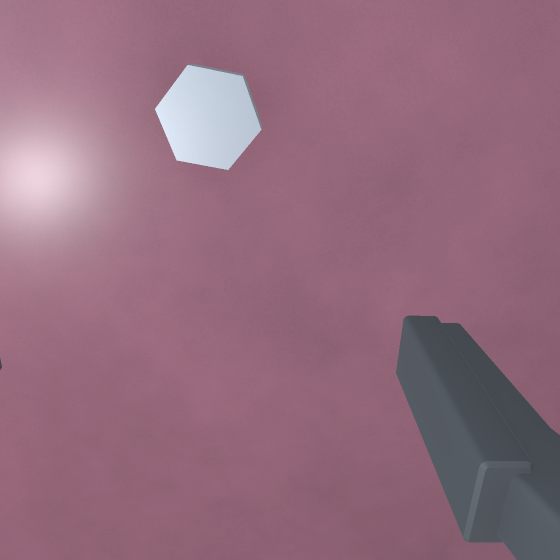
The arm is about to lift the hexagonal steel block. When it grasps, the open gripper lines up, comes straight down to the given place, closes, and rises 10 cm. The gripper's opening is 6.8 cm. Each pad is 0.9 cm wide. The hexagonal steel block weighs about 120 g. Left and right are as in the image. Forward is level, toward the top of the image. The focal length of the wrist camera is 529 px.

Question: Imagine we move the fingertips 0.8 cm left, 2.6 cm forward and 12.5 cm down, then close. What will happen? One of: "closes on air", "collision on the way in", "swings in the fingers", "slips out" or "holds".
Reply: holds

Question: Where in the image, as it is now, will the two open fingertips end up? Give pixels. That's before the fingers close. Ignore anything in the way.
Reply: (118, 107) and (304, 113)

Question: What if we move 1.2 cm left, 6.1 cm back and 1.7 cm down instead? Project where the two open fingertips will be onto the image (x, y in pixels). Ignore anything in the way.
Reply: (34, 525) and (314, 526)

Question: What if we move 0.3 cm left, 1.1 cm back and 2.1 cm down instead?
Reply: (38, 336) and (356, 342)

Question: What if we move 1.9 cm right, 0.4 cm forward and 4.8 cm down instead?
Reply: (162, 229) and (431, 236)
